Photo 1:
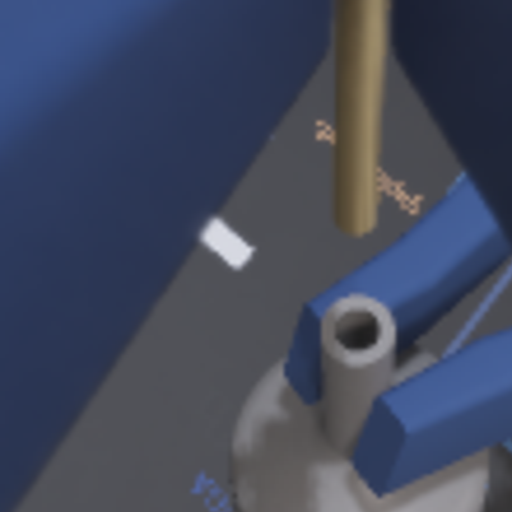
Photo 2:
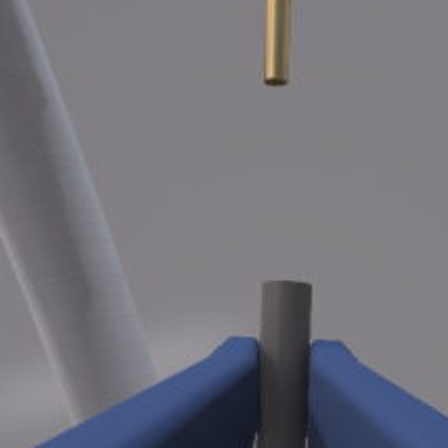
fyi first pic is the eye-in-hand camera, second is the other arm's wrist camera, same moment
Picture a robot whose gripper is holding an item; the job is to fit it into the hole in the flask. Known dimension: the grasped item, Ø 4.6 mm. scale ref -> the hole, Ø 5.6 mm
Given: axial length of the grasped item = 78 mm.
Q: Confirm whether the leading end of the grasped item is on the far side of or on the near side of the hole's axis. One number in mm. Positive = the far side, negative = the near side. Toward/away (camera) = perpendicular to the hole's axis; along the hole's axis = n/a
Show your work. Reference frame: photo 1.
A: Photo 1: tip at [355, 215], hole at [357, 330]
Photo 2: tip at [275, 82], hole at [287, 284]
Let g be the gap along the axis, d the offset away from photo 1's camera, and s the offset to the right in photo 1
s ≈ 0.0 mm
In photo 1 it looks 11.5 mm out along the axis: 0.41 g + 0.91 d = 11.5
In photo 2 it looks 36.3 mm out along the axis: 0.99 g + 0.08 d + 0.11 s = 36.3
Solving: g = 37.0 mm, d = -4.0 mm
So: -4.0

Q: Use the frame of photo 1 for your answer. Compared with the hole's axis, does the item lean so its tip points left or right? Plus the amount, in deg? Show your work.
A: Tip at [355, 215]
30 mm back along its center line: [359, 58]
If it were straight, that would be at [352, 58]
The difference has a component of 7.2 px right
At about 11.08 px/mm, that's 7.2 / 11.08 = 0.6 mm
Its tail end leans asin(0.6 / 30) = 1° that way, so its tip points left
So: Left, 1 degree
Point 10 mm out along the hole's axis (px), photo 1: [356, 293]
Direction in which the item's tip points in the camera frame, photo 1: [-0.02, 0.60, 0.80]
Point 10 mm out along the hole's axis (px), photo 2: [289, 228]
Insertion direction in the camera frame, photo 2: [-0.04, 1.00, -0.02]
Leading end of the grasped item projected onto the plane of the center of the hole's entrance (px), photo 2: [268, 285]
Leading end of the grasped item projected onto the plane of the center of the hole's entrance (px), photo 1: [357, 363]
